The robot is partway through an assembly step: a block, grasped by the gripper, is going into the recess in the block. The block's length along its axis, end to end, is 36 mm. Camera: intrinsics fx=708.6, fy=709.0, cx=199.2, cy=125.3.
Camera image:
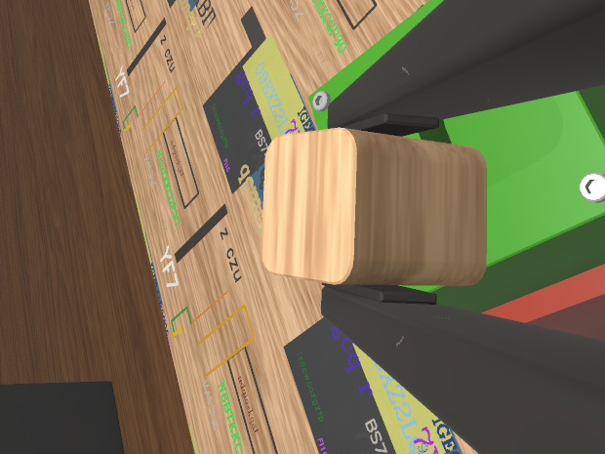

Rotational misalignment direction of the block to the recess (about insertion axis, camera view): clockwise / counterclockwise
clockwise
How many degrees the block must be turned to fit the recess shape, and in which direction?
26.4° counterclockwise
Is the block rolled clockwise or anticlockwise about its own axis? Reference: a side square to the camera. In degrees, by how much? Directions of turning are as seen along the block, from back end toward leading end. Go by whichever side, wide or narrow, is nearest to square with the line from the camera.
2.3° anticlockwise
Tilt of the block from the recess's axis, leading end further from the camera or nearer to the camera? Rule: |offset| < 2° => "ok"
Nearer
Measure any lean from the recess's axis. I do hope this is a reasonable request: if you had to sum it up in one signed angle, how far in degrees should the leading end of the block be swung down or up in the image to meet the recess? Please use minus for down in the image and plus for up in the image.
-4.4°
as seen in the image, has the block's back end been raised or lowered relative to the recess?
it's been lowered.
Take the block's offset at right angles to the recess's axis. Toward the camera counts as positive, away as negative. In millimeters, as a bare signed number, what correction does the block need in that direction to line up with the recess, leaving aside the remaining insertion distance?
-7
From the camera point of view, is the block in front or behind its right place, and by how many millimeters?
In front, 7 mm
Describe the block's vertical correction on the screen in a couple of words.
Move it up
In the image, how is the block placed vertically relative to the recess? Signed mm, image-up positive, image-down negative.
-25 mm
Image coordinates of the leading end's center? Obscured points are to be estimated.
(432, 214)
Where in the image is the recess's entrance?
(479, 114)
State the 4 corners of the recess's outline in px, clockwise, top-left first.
(403, 93), (512, 16), (575, 140), (447, 209)
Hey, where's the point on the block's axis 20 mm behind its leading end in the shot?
(365, 209)
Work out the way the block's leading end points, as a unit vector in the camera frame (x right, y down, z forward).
[0.87, 0.12, 0.48]
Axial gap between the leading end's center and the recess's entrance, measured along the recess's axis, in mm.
17 mm
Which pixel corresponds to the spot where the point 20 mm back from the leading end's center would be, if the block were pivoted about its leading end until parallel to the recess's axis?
(373, 204)
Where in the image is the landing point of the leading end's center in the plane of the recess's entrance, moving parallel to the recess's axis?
(477, 222)
